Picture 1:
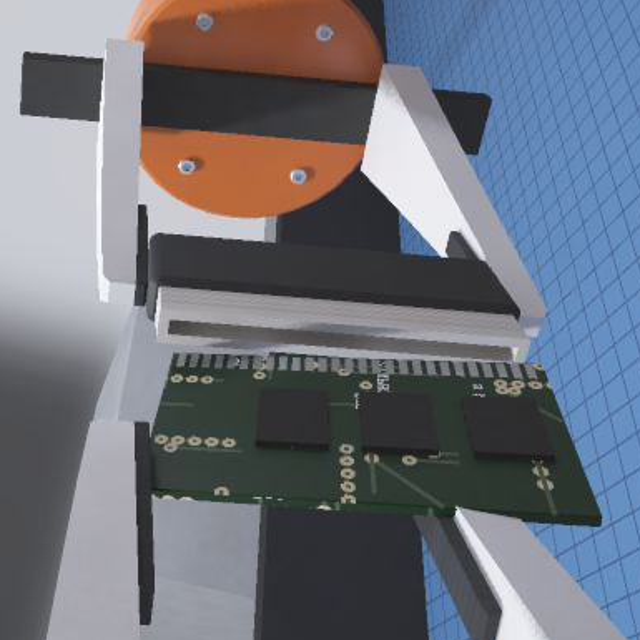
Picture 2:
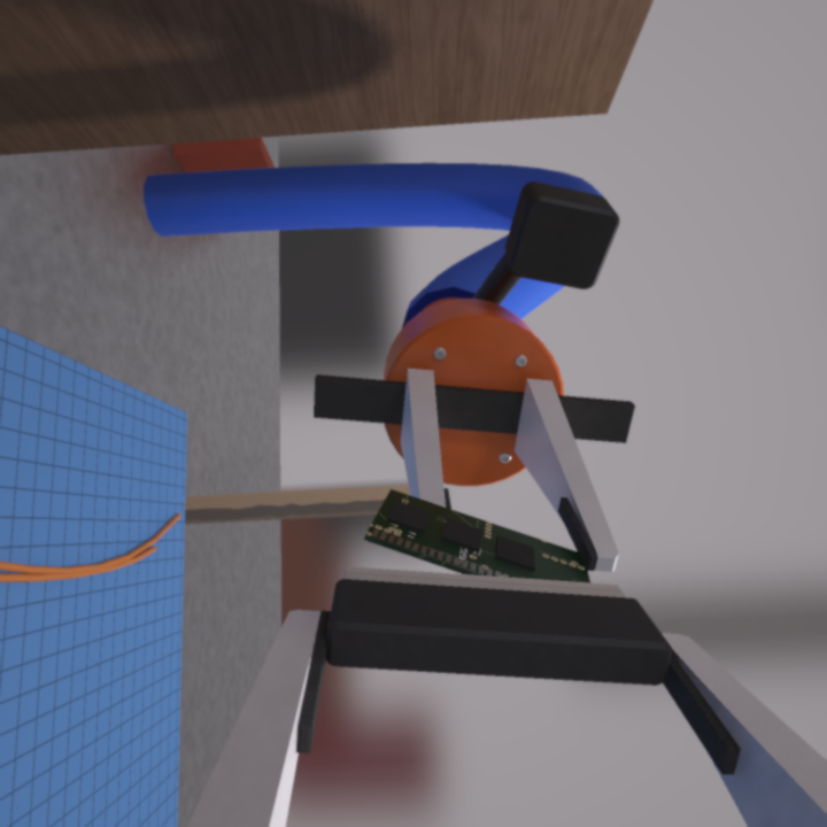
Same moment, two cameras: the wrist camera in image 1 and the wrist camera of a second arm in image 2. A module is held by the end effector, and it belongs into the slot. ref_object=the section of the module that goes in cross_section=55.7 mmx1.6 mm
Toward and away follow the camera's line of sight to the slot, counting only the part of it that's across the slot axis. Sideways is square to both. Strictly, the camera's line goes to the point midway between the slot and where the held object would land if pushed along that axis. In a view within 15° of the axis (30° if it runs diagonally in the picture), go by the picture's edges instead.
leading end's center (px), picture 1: [349, 361]
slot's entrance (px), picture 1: [343, 341]
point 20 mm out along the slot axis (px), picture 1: [373, 424]
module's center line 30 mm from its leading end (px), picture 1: [356, 501]
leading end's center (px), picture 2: [479, 577]
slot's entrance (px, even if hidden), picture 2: [482, 588]
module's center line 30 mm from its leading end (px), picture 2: [484, 524]
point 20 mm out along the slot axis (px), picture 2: [470, 547]
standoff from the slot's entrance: 5 mm
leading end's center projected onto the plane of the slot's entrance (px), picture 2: [482, 589]
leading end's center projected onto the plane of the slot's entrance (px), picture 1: [342, 341]

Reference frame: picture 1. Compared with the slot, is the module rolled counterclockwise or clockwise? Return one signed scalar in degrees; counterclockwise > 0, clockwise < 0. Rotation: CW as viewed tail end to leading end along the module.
11

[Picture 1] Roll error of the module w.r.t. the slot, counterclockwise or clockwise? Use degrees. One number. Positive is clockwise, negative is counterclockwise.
-11

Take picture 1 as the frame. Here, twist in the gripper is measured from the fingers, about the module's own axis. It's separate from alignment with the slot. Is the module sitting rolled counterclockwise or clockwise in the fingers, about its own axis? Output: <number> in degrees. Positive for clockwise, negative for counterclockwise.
-11

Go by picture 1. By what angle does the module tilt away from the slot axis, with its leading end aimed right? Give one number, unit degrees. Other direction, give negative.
10

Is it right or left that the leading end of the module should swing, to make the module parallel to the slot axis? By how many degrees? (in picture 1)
left, 10°

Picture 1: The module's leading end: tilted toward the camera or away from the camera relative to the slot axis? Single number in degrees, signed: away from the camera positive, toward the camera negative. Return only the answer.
5

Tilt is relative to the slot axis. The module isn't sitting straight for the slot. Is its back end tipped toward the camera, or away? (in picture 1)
Toward
